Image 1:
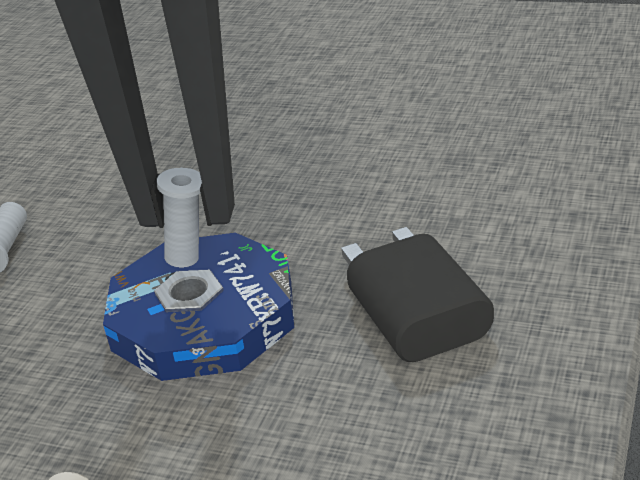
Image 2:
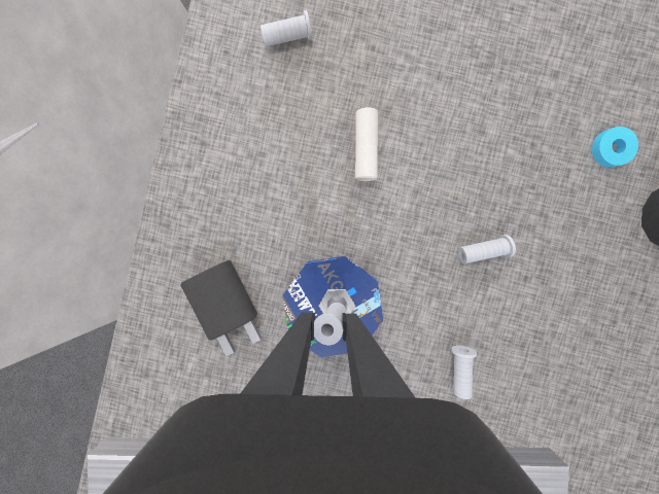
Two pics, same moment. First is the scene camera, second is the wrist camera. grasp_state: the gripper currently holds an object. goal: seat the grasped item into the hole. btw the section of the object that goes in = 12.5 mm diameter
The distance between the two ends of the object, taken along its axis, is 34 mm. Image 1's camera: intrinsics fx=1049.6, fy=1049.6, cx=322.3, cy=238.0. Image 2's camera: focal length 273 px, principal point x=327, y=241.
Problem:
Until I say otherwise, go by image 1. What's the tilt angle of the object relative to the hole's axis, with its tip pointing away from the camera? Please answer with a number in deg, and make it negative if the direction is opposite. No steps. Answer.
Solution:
3.3
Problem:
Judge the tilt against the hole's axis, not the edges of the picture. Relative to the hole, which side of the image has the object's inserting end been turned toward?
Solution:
Left
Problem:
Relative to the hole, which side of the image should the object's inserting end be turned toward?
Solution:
Right
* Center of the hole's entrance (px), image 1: x=188, y=288
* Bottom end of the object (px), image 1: x=181, y=257
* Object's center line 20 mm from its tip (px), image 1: x=181, y=212
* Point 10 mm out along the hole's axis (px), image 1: x=183, y=267
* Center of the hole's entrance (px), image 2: x=337, y=305
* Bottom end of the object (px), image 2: x=337, y=311
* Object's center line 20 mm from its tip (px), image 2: x=331, y=321
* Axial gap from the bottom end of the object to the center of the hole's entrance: 1.5 cm
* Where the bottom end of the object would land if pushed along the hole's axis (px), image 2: x=336, y=305
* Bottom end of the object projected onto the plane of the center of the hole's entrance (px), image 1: x=188, y=288
